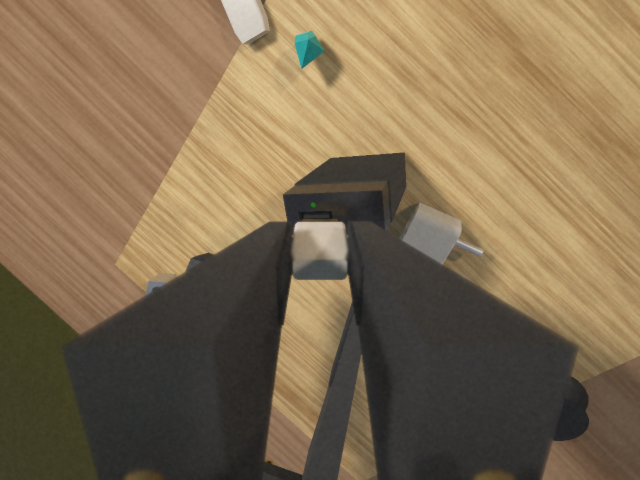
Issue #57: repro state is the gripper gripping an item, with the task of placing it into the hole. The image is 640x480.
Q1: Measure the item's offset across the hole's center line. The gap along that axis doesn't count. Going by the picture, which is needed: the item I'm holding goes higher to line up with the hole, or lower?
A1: higher

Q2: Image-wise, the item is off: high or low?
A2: Low

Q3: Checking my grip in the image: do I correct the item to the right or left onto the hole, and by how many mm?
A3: Left, 3 mm

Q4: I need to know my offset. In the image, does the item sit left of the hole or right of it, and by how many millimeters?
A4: Right of it, 3 mm

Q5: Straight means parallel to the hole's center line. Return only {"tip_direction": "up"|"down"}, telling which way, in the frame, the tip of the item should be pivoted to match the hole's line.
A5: {"tip_direction": "up"}

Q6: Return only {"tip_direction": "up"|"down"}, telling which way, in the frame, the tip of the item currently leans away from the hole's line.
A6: {"tip_direction": "down"}

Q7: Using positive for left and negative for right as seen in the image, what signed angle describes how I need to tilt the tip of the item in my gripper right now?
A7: -18°

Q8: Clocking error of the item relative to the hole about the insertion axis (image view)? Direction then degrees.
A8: CW 7 deg

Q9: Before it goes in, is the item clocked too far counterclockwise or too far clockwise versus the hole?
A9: clockwise

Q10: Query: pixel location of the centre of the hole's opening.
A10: (315, 217)

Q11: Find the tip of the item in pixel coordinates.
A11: (319, 224)

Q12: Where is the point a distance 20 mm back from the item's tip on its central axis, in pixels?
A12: (319, 241)

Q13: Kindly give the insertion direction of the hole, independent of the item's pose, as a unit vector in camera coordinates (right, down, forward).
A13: [0.31, -0.39, 0.87]

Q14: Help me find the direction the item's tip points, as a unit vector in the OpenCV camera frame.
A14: [0.00, -0.34, 0.94]

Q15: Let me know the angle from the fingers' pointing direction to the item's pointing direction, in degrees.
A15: 0

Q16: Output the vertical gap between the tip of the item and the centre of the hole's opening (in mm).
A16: 4

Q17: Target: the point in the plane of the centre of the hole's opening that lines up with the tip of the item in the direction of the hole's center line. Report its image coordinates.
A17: (322, 220)

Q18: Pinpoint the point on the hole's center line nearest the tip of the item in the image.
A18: (312, 220)

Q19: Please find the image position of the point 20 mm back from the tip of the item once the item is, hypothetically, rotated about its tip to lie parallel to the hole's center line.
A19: (302, 244)
